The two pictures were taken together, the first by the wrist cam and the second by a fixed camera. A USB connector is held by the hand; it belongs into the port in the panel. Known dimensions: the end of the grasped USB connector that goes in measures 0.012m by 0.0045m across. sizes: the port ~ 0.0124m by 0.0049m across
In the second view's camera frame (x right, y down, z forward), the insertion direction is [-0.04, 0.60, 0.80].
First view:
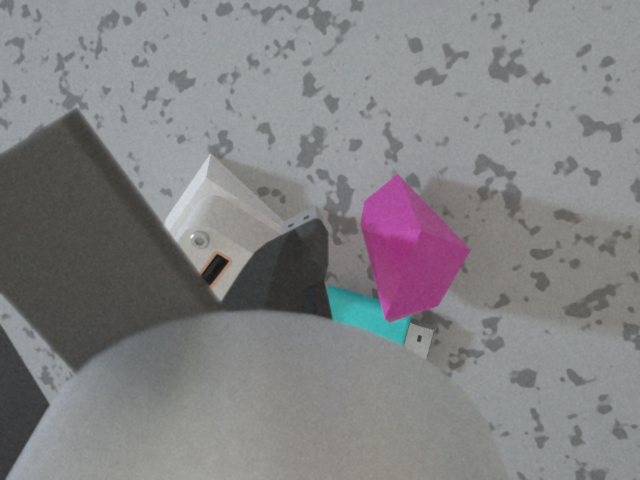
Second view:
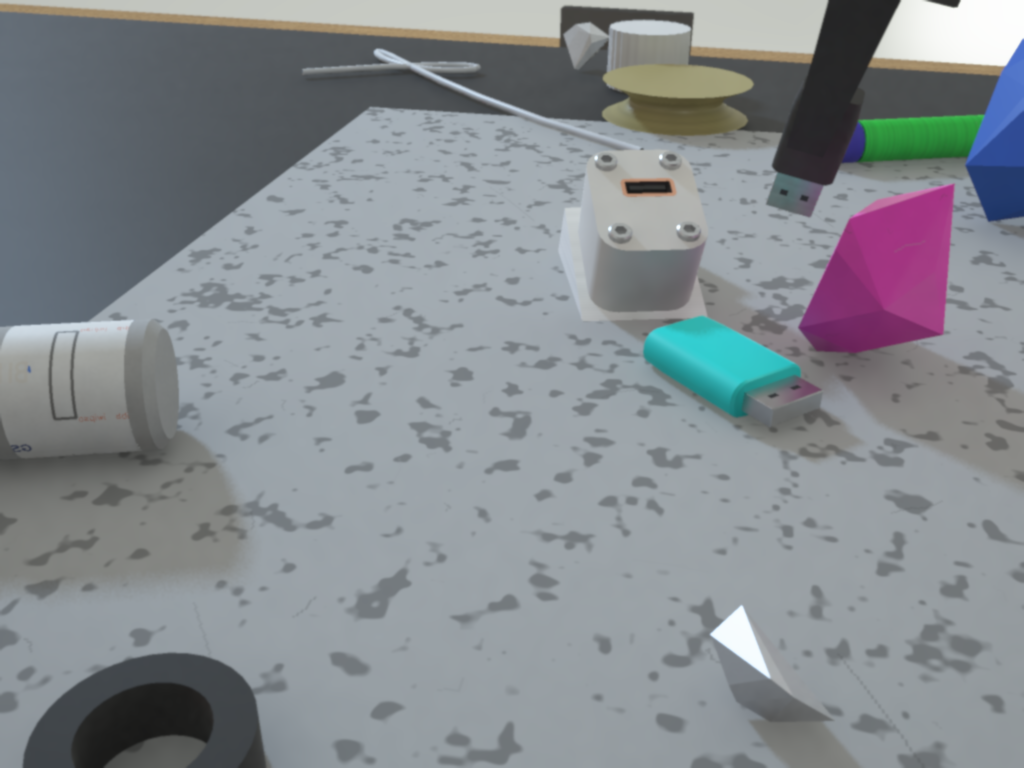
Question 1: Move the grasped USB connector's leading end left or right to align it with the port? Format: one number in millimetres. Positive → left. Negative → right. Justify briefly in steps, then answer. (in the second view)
Tip at (789, 206), port at (648, 187)
Gap along the axis ≈ 3.5 mm
Pushed straight in, it lands at (785, 216)
Its miss has a component of 140.3 px right
Scale that way ≈ 3.84 px/mm
Offset = 140.3 / 3.84 = 36.5 mm
=> 36.5

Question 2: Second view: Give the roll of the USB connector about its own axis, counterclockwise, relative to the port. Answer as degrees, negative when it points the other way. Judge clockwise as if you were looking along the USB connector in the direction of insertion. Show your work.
Across its tip, its midline runs from (766, 199) to (812, 213)
Matched to the port, that would run from (766, 206) to (811, 206)
So it's rolled about 25° clockwise
=> -25
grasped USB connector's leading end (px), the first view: (302, 219)
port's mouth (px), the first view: (213, 269)
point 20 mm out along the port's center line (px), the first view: (201, 304)
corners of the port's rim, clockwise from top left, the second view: (624, 181), (669, 180), (672, 193), (626, 194)
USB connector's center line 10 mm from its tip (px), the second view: (800, 176)
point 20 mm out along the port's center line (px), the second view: (660, 127)
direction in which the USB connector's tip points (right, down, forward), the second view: [-0.07, 0.60, 0.79]
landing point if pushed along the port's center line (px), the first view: (303, 214)
